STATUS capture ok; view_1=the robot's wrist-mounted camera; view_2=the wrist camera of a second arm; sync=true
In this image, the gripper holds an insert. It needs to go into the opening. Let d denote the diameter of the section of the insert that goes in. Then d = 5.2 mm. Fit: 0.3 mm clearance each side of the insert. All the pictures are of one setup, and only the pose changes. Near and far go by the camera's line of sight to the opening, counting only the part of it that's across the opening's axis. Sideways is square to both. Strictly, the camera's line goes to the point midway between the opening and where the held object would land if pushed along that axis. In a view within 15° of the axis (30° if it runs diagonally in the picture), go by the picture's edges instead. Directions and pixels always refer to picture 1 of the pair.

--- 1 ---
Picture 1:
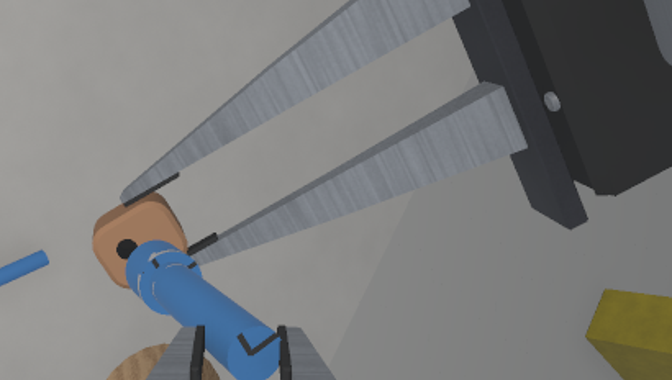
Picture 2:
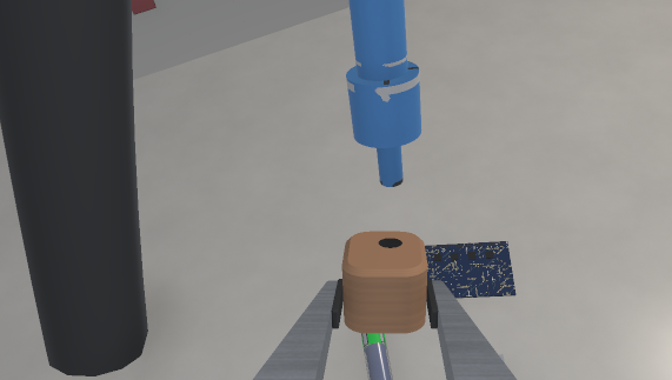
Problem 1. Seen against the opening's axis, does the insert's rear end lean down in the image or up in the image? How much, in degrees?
2° up

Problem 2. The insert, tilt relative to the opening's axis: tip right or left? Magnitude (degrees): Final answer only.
13° left

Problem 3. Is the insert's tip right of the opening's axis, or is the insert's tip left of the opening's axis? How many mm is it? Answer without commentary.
3.3 mm right

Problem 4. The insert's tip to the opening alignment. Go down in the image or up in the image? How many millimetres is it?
2.1 mm down

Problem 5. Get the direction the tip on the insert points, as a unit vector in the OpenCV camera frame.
[-0.37, -0.26, 0.89]

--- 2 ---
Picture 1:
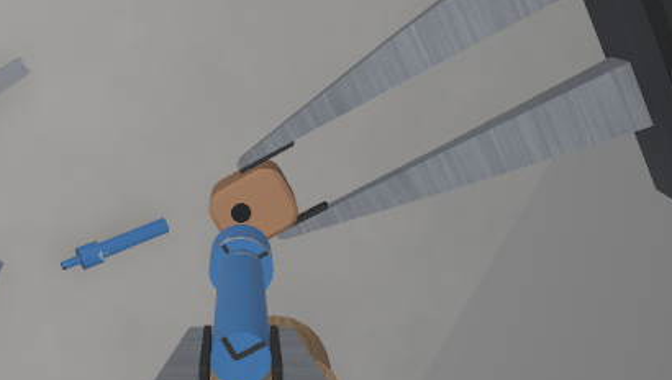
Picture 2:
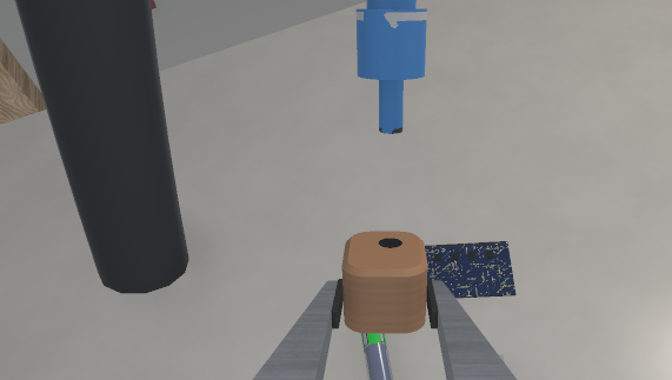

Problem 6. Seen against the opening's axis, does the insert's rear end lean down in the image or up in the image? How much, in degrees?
0°

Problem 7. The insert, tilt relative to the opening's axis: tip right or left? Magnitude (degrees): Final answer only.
0°

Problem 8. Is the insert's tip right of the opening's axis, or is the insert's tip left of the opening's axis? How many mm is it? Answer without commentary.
0.0 mm

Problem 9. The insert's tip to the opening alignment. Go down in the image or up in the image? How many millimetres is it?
0.0 mm

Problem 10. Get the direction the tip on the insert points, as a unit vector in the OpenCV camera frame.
[0.01, -0.34, 0.94]

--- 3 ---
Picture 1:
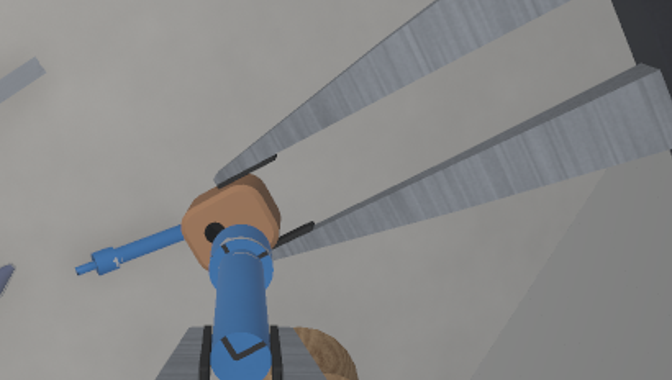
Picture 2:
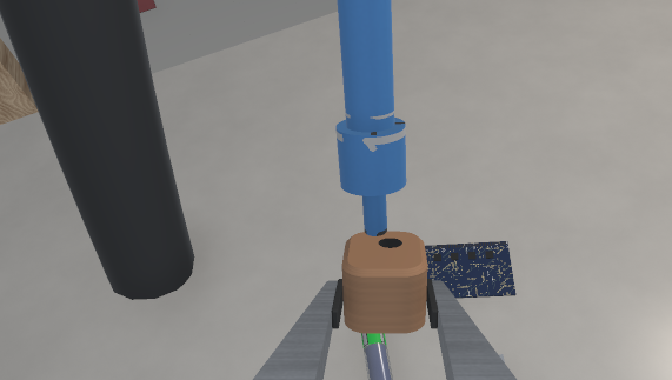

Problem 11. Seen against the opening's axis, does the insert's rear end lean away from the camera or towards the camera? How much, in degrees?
2° towards

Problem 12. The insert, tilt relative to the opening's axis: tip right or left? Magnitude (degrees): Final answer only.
4° left

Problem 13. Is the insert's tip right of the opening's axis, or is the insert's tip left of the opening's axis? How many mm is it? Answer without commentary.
6.6 mm right

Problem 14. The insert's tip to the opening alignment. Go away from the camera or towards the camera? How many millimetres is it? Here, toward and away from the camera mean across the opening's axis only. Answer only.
2.5 mm away

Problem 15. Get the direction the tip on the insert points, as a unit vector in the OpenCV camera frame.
[0.01, -0.34, 0.94]

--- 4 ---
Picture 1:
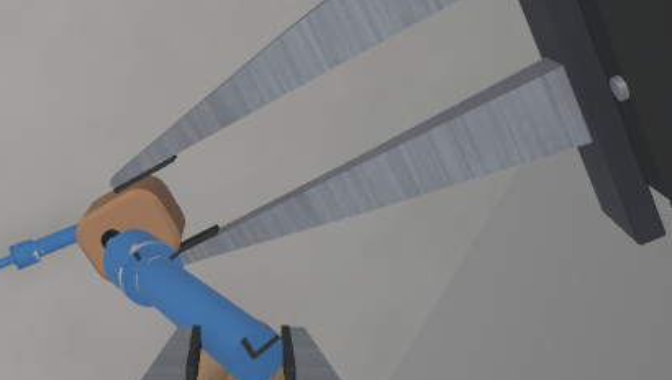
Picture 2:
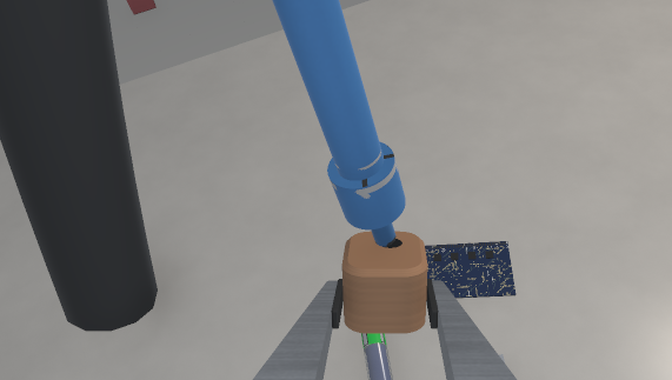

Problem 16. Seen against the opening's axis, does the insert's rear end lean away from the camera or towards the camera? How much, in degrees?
16° towards

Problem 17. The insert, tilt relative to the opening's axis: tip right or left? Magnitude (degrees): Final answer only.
24° left

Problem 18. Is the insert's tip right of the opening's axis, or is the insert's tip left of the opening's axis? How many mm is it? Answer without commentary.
1.2 mm right

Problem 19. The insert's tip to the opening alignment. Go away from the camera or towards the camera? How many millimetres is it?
0.3 mm towards

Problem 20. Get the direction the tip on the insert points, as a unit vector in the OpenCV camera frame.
[-0.46, -0.30, 0.83]

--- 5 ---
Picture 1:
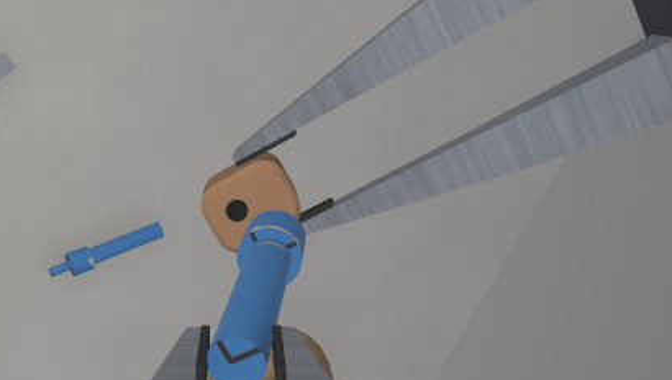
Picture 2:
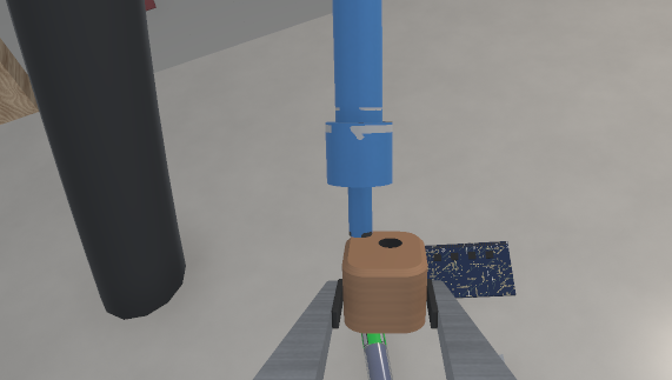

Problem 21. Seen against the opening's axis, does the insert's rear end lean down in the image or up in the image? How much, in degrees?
5° down

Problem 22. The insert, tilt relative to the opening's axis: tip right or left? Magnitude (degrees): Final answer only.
9° right

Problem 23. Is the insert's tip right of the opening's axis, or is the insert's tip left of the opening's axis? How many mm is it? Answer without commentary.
10.7 mm right

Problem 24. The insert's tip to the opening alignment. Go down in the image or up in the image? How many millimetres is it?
1.6 mm up

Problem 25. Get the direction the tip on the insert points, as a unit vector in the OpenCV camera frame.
[0.16, -0.40, 0.90]
